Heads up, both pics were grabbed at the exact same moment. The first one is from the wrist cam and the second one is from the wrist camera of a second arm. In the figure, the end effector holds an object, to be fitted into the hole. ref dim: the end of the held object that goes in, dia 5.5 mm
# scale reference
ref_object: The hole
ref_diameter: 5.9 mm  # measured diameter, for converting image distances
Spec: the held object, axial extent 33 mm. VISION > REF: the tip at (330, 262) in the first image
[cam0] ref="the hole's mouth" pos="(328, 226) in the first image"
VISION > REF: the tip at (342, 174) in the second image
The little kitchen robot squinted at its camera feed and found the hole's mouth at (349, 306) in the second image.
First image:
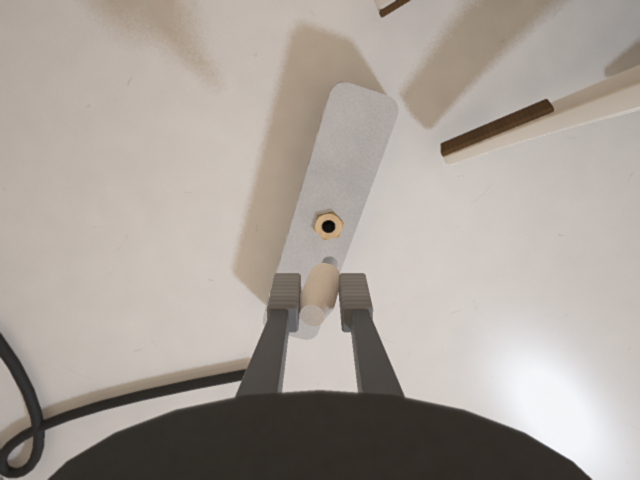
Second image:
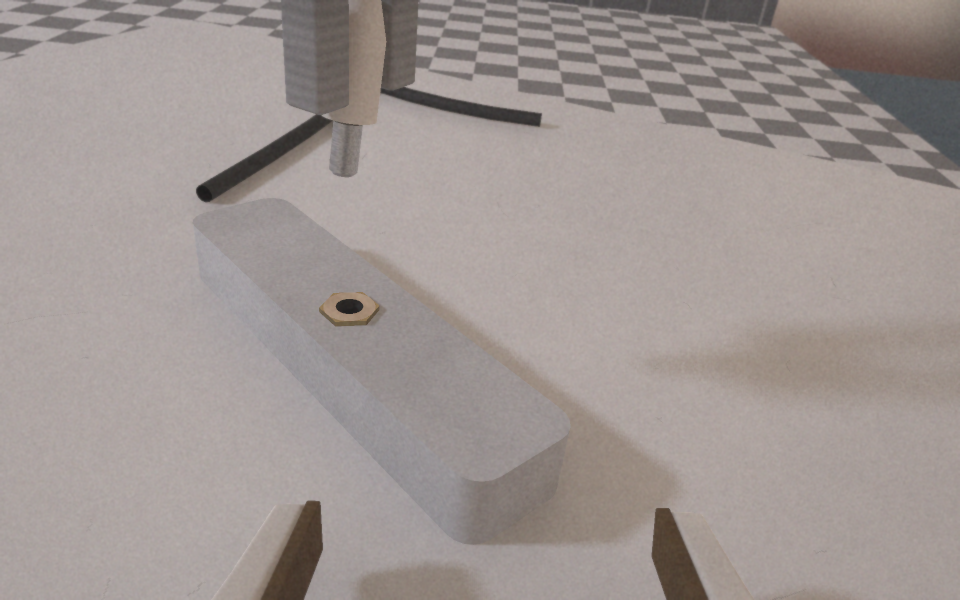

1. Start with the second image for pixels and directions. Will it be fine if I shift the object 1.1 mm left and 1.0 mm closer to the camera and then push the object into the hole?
Not yet. That move goes the wrong way. Tilt the object's back end 6.2 deg left and 7.7 deg closer to the camera, pivoting on its tip. Move the object 1.1 mm right and 1.0 mm closer to the camera. Then slide it straight in.
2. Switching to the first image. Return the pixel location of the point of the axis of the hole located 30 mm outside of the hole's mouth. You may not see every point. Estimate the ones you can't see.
(330, 258)
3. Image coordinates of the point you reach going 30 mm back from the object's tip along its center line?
(314, 310)
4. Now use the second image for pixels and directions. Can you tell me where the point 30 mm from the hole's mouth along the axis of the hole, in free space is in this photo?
(348, 178)
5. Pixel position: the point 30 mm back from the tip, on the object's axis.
(360, 10)
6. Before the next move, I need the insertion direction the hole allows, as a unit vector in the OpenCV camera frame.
[-0.09, 0.83, 0.55]
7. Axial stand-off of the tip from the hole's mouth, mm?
30.3 mm
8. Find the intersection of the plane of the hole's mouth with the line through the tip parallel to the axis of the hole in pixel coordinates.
(344, 303)
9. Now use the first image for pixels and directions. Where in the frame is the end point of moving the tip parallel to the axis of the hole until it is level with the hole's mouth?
(328, 229)
